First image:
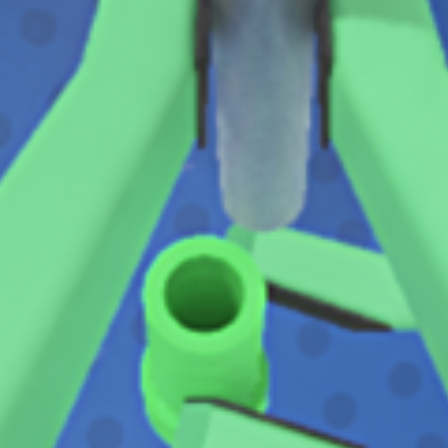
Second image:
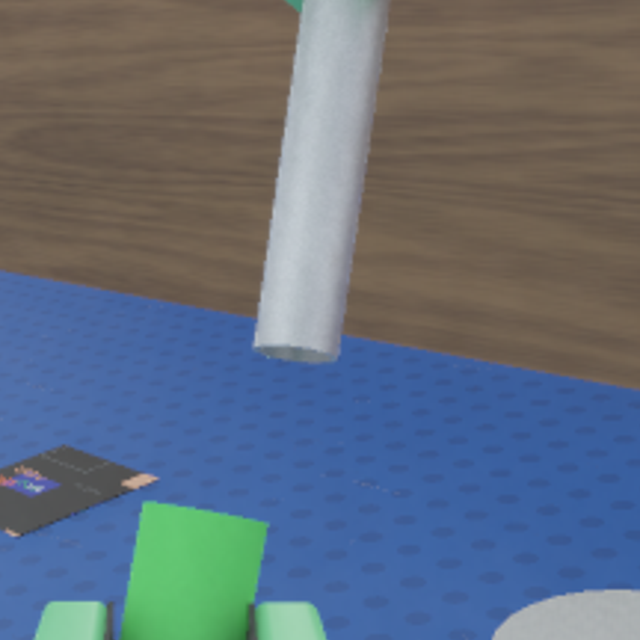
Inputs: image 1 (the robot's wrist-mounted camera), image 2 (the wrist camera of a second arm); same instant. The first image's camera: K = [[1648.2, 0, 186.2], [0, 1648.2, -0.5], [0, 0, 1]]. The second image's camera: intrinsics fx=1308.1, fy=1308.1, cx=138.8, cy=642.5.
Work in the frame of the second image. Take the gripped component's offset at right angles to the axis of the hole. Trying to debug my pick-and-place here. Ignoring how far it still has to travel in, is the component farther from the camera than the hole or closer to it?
Closer

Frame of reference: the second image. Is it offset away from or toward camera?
Toward

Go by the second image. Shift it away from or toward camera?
Away

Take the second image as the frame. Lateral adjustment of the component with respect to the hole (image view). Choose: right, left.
Left

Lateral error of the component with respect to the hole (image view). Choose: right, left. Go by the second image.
Right

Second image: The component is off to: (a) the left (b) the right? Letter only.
b

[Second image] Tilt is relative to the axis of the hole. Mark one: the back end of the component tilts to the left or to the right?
left

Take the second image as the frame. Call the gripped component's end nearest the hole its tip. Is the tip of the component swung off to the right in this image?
Yes.

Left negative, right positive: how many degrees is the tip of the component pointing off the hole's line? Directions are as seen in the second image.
2.1°
